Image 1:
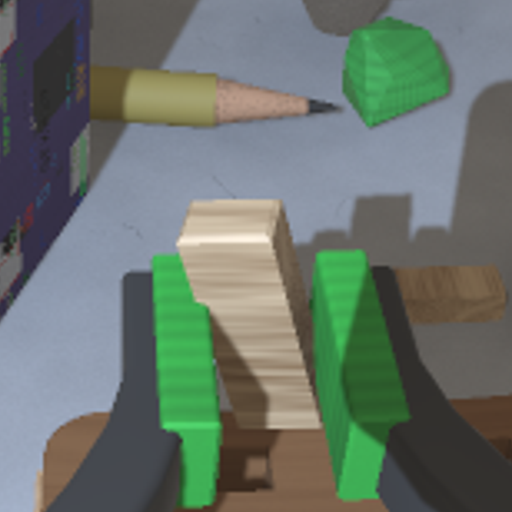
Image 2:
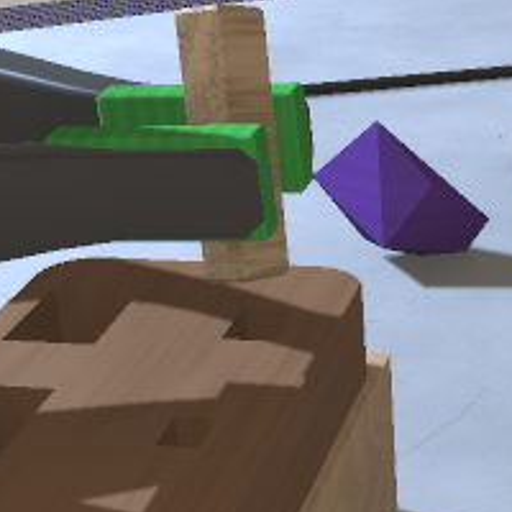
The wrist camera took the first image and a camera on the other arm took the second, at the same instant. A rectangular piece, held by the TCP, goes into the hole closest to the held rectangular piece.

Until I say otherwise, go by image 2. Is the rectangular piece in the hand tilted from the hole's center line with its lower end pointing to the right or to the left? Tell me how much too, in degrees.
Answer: Right, 1 degree
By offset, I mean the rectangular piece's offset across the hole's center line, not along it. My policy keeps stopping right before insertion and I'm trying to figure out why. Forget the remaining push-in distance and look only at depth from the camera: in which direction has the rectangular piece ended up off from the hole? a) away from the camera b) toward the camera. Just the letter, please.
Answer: b
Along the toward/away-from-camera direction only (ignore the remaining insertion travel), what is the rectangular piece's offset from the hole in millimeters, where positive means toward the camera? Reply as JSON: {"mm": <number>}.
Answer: {"mm": 7}
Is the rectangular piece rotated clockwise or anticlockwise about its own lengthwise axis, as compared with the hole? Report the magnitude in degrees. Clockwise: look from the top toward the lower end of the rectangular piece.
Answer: Clockwise, 17 degrees
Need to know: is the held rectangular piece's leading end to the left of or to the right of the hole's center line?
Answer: Left
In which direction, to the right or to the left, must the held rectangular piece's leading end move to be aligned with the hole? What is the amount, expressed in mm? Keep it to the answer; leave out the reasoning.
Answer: Right, 1 mm
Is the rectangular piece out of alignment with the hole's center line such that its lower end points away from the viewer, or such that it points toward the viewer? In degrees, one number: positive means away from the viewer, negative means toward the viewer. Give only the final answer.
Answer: -17
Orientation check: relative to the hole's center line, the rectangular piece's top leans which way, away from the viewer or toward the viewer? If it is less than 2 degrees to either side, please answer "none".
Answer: Away
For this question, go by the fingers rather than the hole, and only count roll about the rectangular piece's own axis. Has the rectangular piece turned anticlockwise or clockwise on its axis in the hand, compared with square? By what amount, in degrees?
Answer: Clockwise, 16 degrees
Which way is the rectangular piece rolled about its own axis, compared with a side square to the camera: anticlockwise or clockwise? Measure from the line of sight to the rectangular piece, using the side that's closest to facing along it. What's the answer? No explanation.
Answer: Clockwise
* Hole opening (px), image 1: [225, 469]
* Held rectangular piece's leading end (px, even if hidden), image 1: [285, 410]
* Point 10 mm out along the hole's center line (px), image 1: [230, 417]
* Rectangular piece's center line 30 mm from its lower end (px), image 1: [238, 252]
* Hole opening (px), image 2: [259, 323]
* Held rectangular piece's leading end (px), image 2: [248, 279]
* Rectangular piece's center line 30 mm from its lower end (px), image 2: [224, 52]
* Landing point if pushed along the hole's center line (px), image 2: [254, 343]
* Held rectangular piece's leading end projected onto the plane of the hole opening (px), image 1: [278, 461]
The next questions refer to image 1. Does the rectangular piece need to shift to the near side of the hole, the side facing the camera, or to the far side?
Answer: near
